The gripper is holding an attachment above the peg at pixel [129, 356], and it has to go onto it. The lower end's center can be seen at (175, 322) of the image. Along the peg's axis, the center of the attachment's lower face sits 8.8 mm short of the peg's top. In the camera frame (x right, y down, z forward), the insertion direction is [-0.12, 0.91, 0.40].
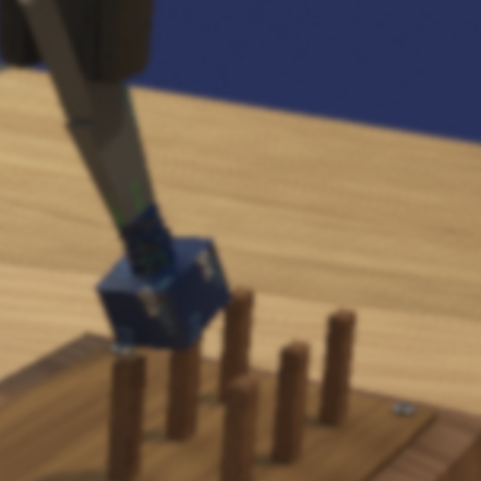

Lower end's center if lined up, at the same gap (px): (132, 308)
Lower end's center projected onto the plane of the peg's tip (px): (172, 370)

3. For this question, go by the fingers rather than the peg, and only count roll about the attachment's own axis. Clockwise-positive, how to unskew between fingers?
-6.0°

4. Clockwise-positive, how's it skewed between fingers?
+6.0°

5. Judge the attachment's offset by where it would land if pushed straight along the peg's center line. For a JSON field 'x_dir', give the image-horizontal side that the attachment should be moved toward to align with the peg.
left

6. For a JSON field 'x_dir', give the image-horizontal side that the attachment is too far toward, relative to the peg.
right

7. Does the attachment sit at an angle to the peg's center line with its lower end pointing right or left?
Right

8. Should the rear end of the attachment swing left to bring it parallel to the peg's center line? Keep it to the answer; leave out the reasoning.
No

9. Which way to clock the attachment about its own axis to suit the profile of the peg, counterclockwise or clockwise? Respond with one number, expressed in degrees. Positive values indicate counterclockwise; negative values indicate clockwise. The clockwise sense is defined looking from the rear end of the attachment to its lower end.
8.4

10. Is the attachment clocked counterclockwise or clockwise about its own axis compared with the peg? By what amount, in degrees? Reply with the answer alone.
8.4 degrees clockwise

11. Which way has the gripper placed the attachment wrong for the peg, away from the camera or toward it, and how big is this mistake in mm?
Toward the camera, 6 mm.

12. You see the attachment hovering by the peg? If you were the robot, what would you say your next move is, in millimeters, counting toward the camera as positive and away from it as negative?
-6 mm

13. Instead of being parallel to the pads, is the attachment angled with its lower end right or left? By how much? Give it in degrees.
13.6 degrees right

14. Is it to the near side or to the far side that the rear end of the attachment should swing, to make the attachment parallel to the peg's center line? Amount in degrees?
13.4 degrees to the far side

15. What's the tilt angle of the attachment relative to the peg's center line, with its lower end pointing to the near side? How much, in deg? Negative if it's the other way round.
-13.4
